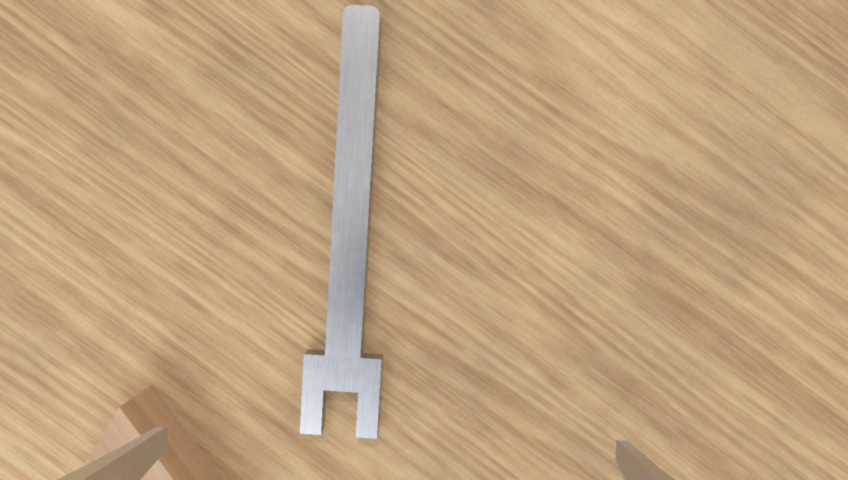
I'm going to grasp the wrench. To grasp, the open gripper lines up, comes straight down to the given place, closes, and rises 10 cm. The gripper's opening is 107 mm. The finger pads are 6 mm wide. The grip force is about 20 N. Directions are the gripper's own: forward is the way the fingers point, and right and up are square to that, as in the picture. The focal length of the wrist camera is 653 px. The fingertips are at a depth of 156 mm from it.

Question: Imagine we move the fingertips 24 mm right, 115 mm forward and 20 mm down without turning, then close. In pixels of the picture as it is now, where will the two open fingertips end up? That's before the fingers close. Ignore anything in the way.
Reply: (339, 381) and (597, 388)

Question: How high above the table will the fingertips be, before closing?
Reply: 2 mm

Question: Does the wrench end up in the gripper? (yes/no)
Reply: no
